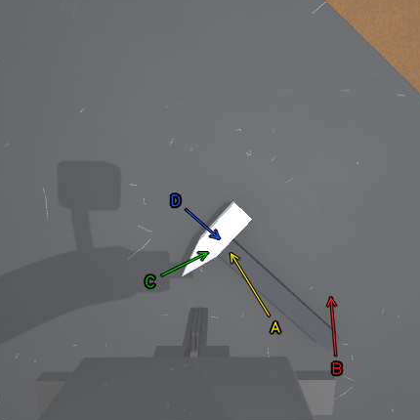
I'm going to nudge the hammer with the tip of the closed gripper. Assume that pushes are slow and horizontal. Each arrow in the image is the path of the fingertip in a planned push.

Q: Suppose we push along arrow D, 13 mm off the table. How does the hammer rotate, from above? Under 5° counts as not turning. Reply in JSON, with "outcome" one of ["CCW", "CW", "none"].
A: {"outcome": "none"}
